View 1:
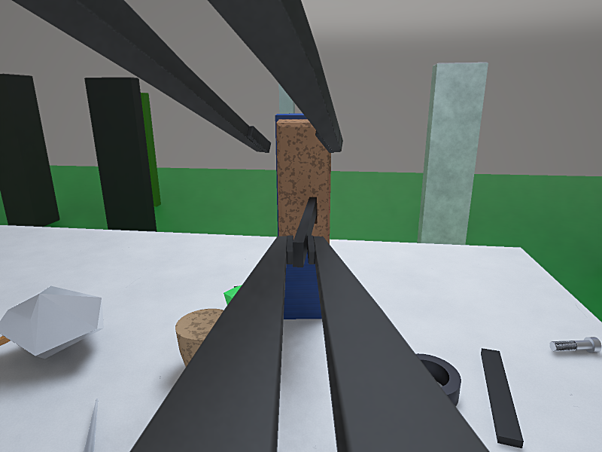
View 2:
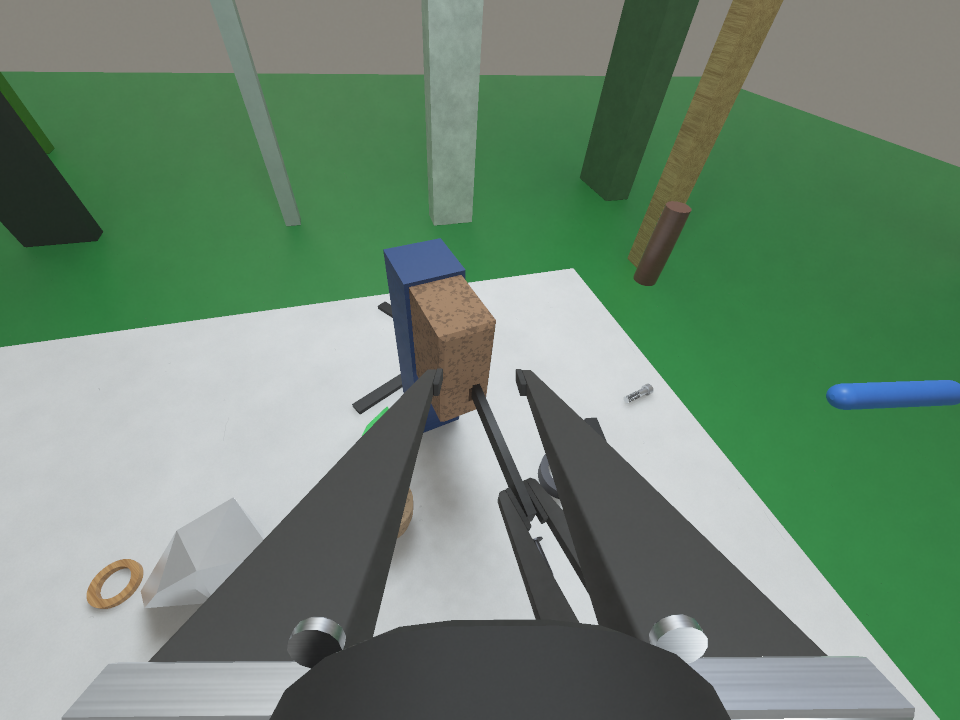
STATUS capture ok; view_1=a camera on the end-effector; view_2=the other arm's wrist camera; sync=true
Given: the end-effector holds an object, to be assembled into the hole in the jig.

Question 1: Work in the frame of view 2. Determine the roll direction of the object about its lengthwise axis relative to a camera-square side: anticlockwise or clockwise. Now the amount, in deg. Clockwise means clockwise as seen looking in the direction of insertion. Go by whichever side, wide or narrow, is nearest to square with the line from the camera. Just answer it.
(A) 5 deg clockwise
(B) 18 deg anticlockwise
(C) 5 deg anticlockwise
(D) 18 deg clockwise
D

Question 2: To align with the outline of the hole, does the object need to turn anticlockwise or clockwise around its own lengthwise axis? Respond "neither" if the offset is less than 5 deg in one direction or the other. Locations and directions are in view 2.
neither

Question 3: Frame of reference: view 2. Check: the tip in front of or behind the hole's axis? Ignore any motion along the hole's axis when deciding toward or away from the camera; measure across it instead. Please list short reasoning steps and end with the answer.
View 2: tip at [475, 390], hole at [473, 393]
View 1: tip at [312, 206], hole at [312, 213]
Let g be the gap along the axis, d the offset away from view 2's camera, and s the offset to the right in view 2
s ≈ 1.9 mm
In view 2 it looks -1.0 mm out along the axis: 0.85 g + 0.52 d = -1.0
In view 1 it looks -4.0 mm out along the axis: 0.27 g + 0.94 d - 0.2 s = -4.0
Solving: g = 1.4 mm, d = -4.3 mm
Answer: In front

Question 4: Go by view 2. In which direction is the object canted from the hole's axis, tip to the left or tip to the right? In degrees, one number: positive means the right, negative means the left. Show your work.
Tip at [475, 390]
50 mm back along its center line: [512, 476]
If it were straight, that would be at [524, 470]
The difference has a component of 13.3 px to the left
At about 2.23 px/mm, that's 13.3 / 2.23 = 6.0 mm
Its rear end leans asin(6.0 / 50) = 7° that way, so its tip points to the right
Answer: 7

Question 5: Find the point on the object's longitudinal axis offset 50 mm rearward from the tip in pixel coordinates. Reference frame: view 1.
[303, 237]

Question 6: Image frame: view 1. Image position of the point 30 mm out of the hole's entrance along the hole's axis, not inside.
[315, 230]

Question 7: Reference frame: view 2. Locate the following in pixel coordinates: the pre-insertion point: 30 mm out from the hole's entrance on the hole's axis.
[499, 438]

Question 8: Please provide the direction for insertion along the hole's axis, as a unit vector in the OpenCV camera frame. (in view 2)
[-0.45, -0.68, 0.58]

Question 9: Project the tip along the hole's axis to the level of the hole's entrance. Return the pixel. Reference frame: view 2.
[474, 388]

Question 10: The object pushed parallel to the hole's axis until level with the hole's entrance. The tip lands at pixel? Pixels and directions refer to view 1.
[312, 205]
